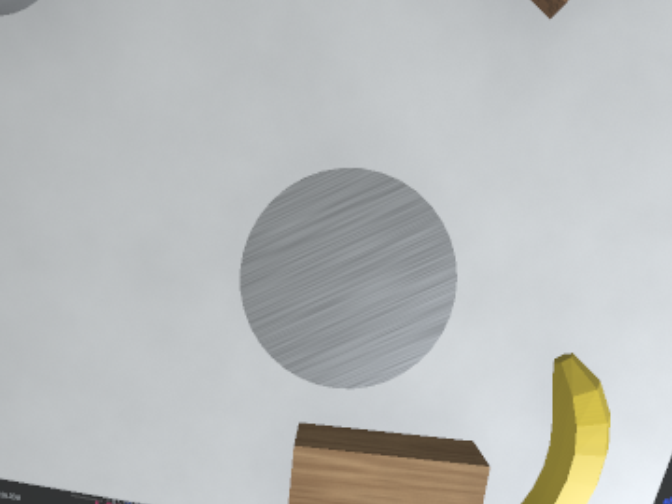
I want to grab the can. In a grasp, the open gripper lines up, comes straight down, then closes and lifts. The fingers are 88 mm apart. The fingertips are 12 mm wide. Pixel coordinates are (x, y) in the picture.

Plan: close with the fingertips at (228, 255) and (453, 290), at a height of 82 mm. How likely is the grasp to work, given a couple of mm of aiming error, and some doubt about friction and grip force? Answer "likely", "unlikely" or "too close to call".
likely
